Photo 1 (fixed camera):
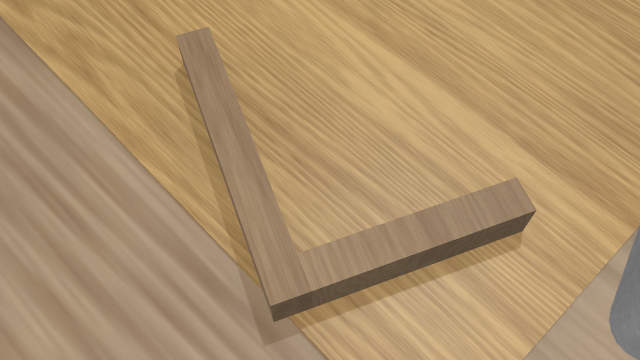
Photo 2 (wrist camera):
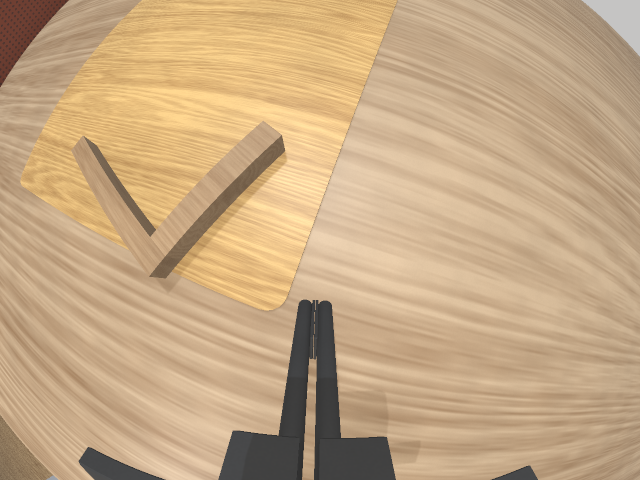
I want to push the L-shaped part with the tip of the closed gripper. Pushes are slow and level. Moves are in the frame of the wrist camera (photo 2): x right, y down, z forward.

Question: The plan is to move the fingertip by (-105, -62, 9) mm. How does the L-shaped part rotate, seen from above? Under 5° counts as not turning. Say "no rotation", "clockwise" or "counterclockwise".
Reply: no rotation

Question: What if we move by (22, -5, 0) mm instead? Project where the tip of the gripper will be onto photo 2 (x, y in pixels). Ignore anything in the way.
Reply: (359, 298)
